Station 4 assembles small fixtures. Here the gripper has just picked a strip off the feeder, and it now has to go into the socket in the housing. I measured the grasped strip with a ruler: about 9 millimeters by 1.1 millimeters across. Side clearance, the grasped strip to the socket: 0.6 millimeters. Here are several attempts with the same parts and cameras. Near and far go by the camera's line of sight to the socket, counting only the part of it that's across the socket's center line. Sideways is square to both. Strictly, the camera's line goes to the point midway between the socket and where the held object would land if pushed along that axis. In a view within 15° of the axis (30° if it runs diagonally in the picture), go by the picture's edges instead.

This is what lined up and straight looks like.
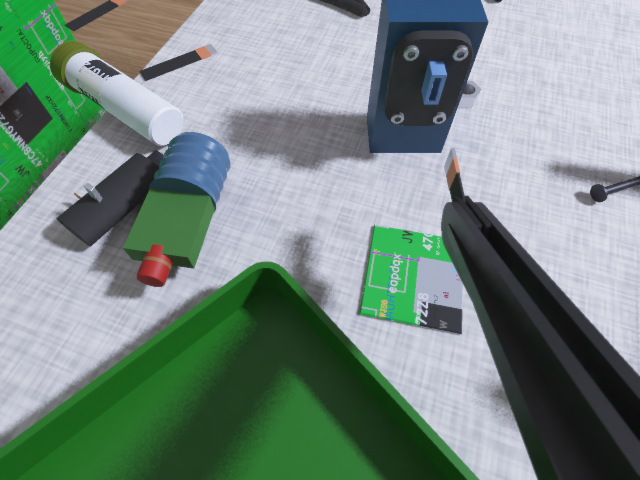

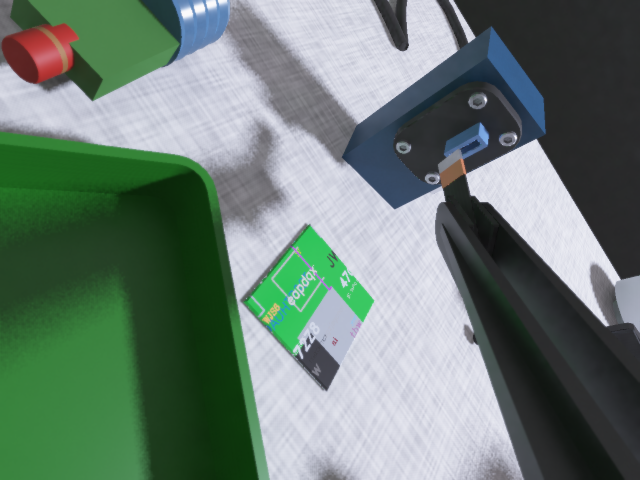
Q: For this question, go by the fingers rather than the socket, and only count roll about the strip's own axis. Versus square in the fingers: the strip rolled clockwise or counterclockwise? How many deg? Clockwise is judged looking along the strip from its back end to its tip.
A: 31 deg clockwise

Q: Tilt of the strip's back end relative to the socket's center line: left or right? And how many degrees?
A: 17 deg right
